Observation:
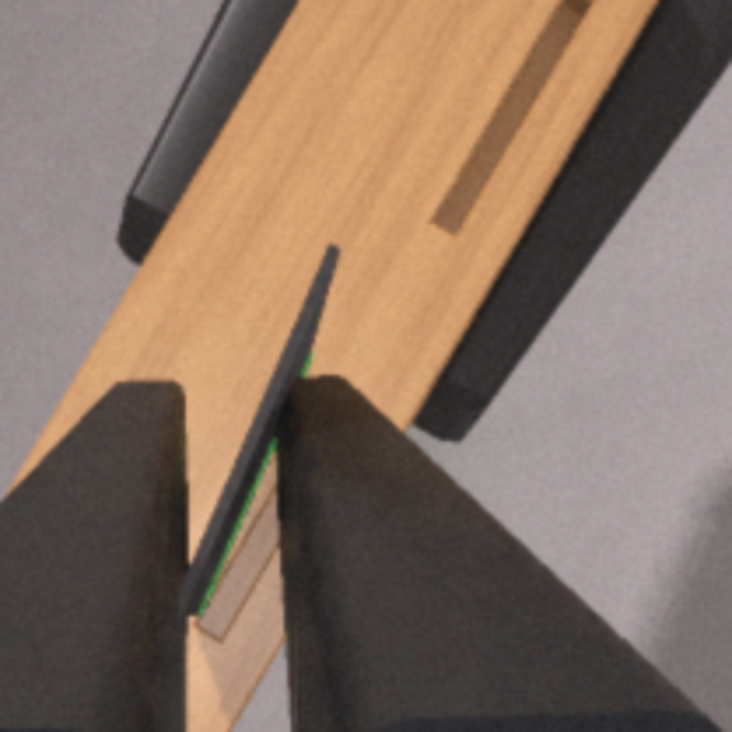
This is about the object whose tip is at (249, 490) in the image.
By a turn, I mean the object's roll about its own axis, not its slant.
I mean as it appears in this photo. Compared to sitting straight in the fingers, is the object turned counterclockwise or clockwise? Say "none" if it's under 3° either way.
clockwise
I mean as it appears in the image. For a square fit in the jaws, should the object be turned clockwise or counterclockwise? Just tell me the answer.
counterclockwise
